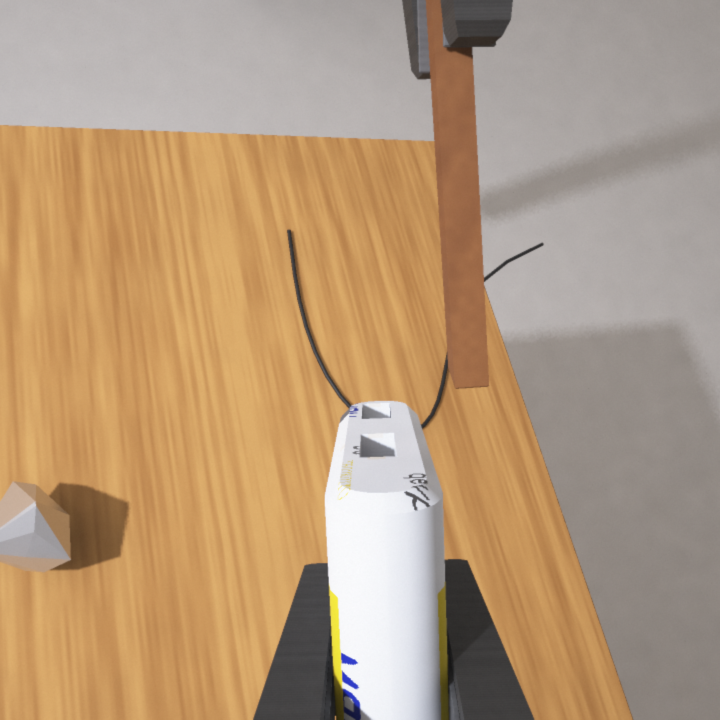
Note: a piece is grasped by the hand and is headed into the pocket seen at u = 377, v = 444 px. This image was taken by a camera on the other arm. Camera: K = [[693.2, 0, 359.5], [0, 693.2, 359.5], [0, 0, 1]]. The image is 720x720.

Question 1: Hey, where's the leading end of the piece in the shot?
(467, 377)
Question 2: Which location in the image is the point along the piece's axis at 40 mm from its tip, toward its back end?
(452, 119)
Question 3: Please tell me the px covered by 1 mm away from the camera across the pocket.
1.5
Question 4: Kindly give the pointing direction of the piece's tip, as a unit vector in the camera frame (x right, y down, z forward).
[0.08, 0.98, 0.19]
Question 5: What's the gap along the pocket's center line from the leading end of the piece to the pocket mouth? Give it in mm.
11.1 mm
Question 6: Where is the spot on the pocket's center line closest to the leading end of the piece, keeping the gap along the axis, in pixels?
(375, 379)
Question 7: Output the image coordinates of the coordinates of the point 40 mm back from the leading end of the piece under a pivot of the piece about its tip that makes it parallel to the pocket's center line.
(461, 121)
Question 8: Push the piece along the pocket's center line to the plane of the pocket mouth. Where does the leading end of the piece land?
(468, 443)
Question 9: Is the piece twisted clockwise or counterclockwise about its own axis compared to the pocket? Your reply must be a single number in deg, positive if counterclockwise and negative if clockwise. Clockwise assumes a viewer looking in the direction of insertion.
-3
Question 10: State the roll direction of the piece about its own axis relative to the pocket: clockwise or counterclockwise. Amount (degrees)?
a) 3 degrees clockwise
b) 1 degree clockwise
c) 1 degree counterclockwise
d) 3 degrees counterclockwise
a
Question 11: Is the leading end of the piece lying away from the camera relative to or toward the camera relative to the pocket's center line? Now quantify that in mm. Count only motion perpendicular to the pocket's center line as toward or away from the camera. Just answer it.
Toward, 0.8 mm
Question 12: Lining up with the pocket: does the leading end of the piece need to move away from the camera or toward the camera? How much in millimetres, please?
Away, 0.8 mm
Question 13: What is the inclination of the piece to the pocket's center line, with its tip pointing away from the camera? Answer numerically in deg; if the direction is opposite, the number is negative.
+4
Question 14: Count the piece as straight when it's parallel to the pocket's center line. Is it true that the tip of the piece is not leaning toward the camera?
Yes
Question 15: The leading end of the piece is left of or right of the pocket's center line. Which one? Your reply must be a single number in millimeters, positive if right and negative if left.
+15.0
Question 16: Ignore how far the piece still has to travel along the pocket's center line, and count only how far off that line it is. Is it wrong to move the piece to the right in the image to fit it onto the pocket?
Yes
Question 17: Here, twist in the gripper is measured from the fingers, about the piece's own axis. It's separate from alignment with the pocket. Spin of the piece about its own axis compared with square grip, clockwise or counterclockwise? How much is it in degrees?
Clockwise, 10 degrees
